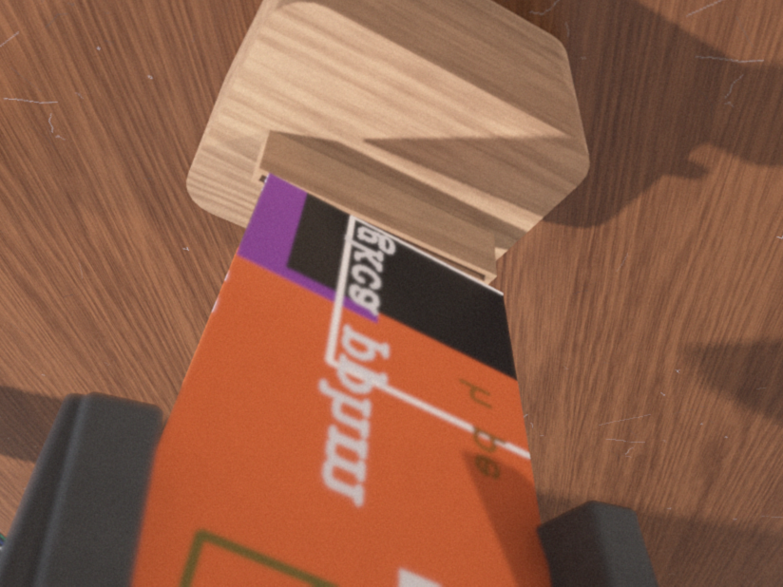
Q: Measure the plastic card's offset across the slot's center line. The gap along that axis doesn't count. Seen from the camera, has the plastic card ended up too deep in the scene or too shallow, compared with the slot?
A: Too shallow
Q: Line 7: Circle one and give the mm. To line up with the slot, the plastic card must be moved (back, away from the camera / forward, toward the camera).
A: Back, away from the camera, 4 mm
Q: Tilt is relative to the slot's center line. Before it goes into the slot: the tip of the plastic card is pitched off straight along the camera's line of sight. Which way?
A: Away from the lens
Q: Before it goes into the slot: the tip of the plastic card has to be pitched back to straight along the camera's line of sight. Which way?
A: Toward the lens
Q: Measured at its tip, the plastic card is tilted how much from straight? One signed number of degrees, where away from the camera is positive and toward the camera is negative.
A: +14°
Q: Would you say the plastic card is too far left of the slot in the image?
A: No
